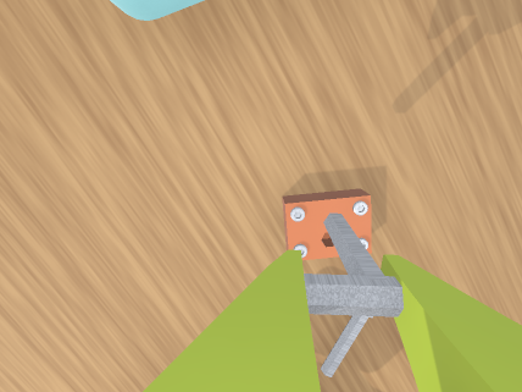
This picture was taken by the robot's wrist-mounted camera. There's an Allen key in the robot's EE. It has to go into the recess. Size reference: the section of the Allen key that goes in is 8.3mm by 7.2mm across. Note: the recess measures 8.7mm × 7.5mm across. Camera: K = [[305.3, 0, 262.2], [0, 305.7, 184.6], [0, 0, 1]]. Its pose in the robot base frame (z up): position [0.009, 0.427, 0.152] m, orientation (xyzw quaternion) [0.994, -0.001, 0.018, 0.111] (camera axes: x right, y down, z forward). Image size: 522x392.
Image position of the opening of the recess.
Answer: [329, 239]
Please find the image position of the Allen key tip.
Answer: [334, 222]
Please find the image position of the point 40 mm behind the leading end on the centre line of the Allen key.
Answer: [368, 281]
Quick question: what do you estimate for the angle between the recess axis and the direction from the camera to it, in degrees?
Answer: 26.8°
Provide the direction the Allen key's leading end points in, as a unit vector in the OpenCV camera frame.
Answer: [0.03, -0.23, 0.97]
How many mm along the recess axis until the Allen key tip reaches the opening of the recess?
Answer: 33.6 mm
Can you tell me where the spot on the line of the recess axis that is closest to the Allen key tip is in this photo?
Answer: [352, 274]
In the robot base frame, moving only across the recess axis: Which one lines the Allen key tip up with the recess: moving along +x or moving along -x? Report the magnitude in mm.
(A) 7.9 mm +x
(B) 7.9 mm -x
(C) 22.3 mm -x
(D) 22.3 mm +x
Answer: A
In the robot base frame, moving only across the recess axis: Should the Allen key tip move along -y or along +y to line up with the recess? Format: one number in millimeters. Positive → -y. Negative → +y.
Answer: 20.9
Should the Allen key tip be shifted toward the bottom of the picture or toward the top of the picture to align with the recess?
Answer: Down
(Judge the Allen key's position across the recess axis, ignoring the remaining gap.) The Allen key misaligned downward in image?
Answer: No
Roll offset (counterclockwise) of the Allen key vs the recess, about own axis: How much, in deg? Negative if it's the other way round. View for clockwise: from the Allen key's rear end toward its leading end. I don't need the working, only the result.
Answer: -6.4
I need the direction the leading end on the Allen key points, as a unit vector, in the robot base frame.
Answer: [0.06, 0.01, -1.00]
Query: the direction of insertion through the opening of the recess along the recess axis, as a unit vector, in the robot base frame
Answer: [0.00, 0.00, -1.00]
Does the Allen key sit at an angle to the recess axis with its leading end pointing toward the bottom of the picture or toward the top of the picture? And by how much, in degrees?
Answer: Up, 0.6°
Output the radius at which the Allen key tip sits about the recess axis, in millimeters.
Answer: 22.3 mm
